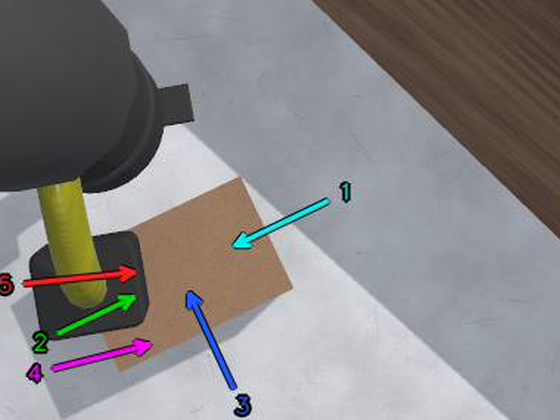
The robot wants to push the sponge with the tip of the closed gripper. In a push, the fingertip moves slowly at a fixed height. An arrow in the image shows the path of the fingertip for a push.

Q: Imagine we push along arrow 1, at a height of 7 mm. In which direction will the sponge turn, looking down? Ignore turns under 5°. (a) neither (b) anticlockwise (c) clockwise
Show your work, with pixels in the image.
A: The push goes from (327, 201) to (235, 245).
In the image, it goes mostly left.
The center of mass is at (182, 272).
The push's line passes through the center of mass.
Pushing left, through the center of mass, slides it with almost no turn.
Answer: a
